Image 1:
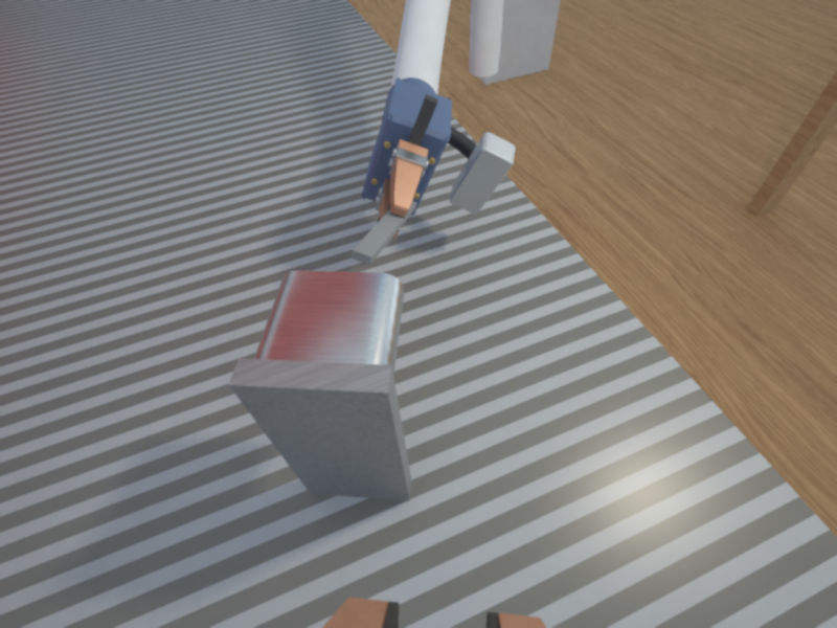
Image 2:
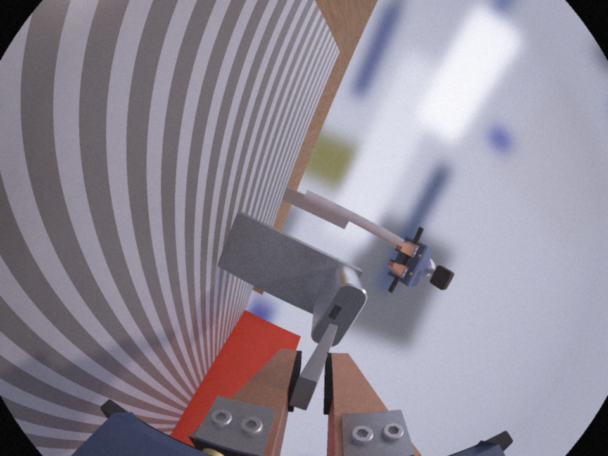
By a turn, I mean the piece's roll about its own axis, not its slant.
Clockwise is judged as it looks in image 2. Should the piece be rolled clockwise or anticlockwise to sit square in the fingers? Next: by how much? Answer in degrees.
anticlockwise, 11 degrees
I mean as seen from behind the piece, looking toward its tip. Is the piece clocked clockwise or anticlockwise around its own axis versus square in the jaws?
clockwise
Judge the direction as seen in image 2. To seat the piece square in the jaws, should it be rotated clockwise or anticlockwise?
anticlockwise
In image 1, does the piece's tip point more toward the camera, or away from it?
toward
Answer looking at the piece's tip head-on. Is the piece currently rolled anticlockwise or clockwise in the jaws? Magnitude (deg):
anticlockwise, 11 degrees
